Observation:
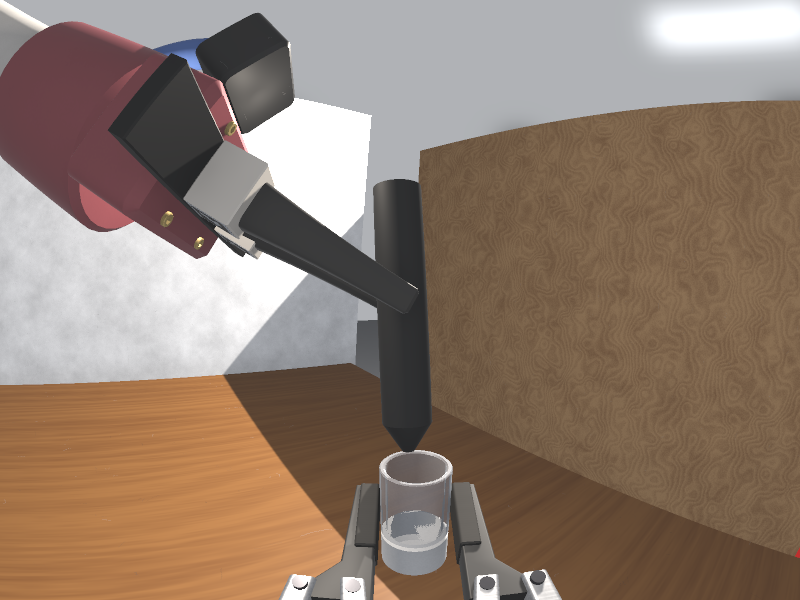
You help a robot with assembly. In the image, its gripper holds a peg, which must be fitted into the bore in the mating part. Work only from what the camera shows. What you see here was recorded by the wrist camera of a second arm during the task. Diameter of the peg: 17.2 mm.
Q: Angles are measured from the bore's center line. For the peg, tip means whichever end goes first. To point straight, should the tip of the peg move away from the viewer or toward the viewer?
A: away
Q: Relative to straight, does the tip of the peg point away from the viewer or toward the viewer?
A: toward
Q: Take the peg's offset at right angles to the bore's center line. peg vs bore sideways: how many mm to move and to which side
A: 2.7 mm, right
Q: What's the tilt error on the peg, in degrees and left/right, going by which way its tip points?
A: 3° right
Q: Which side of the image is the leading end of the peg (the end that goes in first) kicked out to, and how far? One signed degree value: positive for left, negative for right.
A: -3°
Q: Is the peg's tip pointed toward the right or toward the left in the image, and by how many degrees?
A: Toward the right, 3°
